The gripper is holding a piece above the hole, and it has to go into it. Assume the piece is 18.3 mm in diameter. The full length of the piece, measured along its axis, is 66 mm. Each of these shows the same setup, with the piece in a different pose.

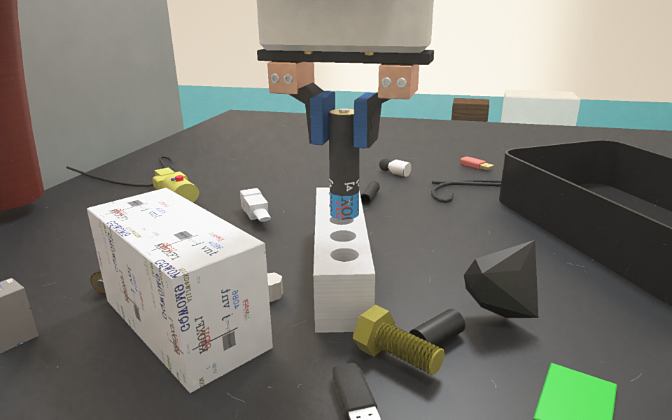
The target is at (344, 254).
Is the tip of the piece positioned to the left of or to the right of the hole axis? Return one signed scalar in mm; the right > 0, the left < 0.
0.0

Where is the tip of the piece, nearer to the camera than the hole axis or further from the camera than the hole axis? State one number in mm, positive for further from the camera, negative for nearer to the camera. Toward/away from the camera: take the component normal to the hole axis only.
0.0
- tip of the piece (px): (344, 214)
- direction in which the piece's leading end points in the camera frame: [0.01, 0.92, 0.39]

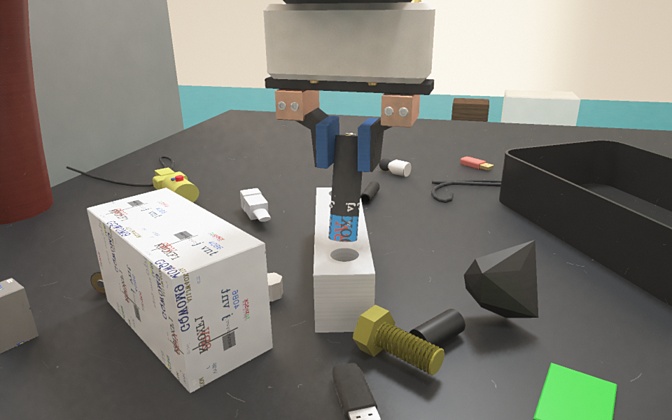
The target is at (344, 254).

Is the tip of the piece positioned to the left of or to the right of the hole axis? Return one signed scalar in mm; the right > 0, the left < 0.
-1.2

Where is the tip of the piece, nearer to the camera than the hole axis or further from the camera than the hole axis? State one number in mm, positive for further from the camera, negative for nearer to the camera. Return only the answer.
-6.2
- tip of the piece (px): (342, 239)
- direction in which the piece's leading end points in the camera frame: [-0.07, 0.99, 0.12]

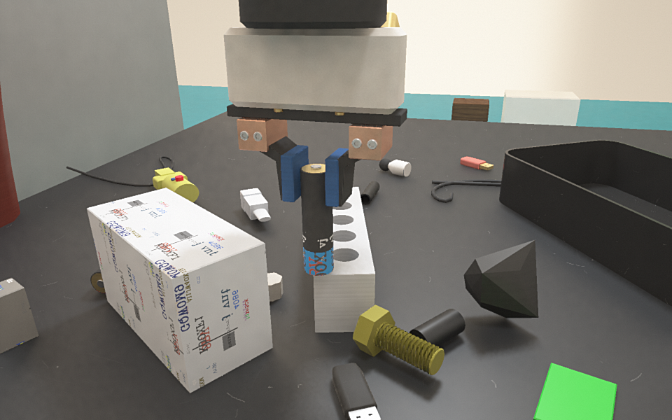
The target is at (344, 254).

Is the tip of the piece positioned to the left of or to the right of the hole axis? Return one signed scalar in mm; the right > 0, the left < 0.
-16.4

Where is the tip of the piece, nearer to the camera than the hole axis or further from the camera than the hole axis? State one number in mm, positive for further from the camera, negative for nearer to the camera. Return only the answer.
-19.6
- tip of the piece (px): (318, 268)
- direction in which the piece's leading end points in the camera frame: [0.01, 0.92, 0.39]

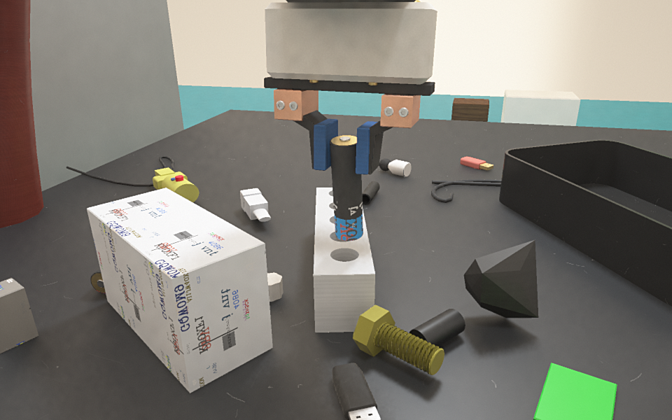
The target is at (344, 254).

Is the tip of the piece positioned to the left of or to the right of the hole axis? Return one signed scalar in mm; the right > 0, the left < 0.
3.1

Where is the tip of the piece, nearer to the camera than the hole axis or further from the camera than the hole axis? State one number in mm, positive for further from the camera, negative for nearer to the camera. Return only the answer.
5.3
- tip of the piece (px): (349, 233)
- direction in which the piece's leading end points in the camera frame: [0.05, 0.88, 0.48]

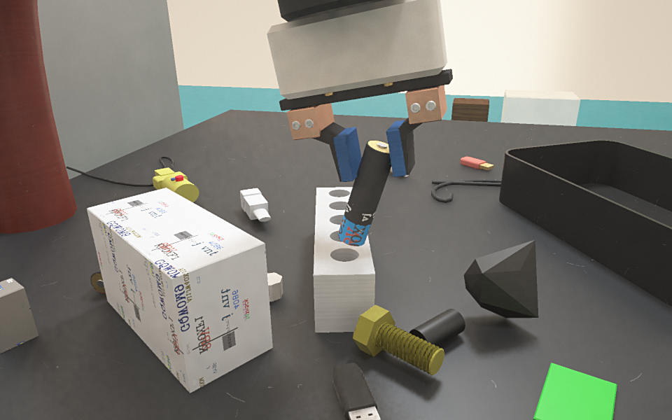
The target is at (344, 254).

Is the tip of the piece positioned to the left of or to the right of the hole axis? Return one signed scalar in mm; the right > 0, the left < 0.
4.3

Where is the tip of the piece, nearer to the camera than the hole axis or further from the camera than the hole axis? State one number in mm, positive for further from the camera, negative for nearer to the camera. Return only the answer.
-1.3
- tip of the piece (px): (351, 238)
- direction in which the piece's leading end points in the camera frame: [-0.26, 0.85, 0.46]

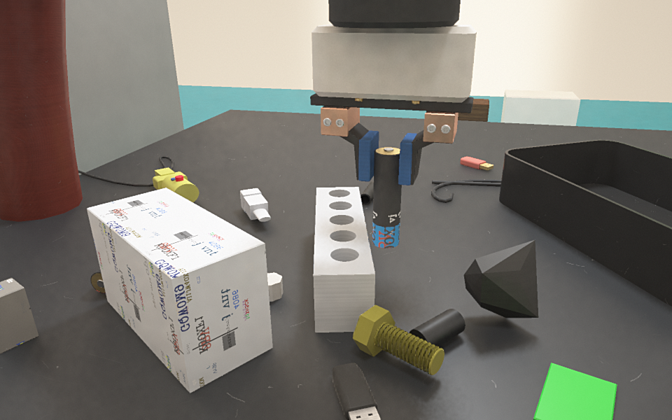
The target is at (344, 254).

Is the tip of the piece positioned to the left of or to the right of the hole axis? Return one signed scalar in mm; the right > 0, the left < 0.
27.3

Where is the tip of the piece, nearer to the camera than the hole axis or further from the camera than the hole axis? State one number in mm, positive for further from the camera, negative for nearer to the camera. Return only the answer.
18.4
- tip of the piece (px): (385, 242)
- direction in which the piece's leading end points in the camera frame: [0.01, 0.92, 0.39]

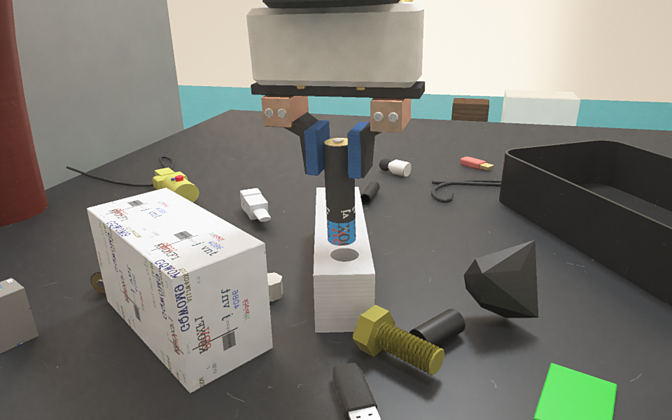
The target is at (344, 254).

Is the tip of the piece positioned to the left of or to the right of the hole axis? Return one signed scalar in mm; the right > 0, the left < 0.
-1.8

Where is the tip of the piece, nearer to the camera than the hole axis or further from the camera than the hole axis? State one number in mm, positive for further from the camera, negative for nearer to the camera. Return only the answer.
-0.8
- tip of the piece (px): (341, 239)
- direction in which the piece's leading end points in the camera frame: [0.04, 0.91, 0.41]

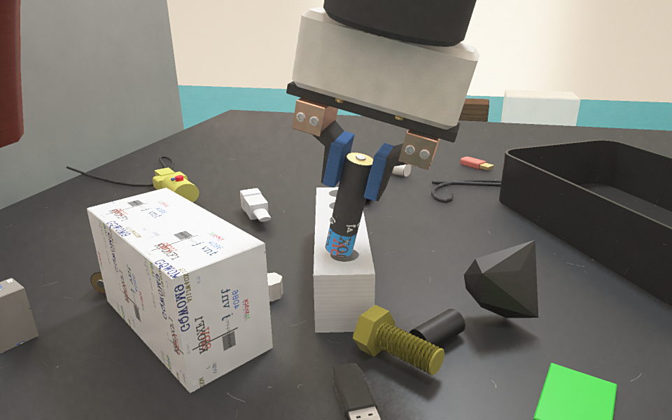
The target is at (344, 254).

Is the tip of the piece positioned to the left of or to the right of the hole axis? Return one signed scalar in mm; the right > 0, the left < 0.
-3.8

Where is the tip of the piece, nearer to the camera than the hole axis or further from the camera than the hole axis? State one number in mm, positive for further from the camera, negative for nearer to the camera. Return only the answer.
0.5
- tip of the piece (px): (338, 248)
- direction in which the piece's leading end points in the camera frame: [-0.19, 0.85, 0.48]
